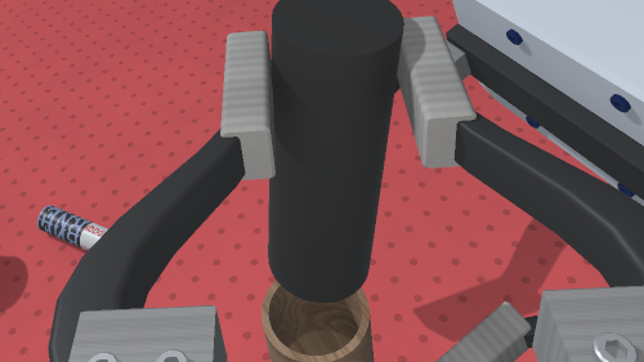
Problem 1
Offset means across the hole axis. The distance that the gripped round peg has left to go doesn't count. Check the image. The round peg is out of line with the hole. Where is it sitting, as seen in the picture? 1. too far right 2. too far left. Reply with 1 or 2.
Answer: 1
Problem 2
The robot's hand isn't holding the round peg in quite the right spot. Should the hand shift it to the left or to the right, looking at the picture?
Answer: It should shift it to the left.
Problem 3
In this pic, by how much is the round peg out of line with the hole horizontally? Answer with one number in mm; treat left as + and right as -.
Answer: -2.9 mm
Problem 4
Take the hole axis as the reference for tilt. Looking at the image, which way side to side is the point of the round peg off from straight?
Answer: Left
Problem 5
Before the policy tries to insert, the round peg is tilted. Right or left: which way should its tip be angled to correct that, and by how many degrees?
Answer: Right, 8 degrees
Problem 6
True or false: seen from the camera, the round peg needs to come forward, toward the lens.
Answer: False
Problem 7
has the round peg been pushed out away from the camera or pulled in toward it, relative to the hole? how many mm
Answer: pulled in toward the camera, 3.7 mm
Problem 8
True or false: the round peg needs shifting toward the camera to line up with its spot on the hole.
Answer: False
